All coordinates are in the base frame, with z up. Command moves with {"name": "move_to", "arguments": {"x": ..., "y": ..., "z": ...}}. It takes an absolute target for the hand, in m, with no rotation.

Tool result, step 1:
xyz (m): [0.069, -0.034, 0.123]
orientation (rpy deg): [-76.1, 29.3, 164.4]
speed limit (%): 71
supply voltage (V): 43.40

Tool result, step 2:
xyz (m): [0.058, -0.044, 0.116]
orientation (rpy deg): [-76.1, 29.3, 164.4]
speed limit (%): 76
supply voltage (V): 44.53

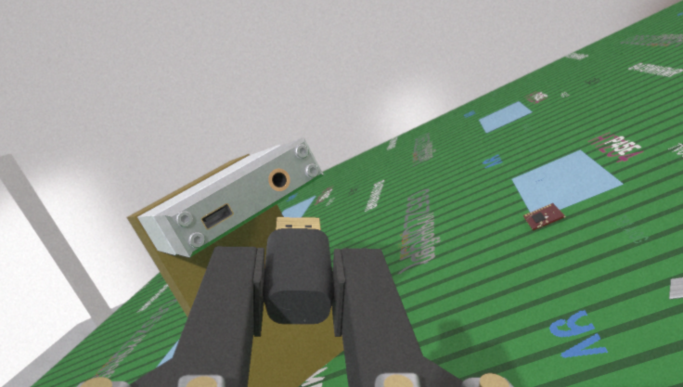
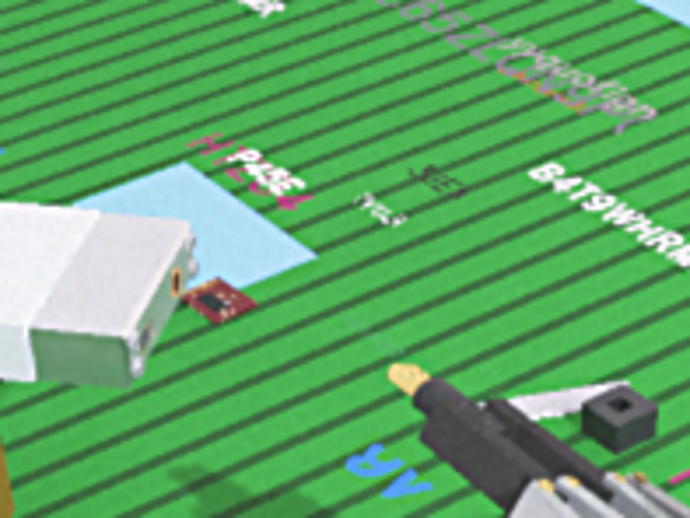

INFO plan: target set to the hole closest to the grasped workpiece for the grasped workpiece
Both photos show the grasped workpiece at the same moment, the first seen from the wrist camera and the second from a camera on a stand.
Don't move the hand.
{"name": "move_to", "arguments": {"x": 0.058, "y": -0.044, "z": 0.116}}
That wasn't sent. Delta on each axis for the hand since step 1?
[-0.011, -0.010, -0.007]
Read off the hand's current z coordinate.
0.116 m
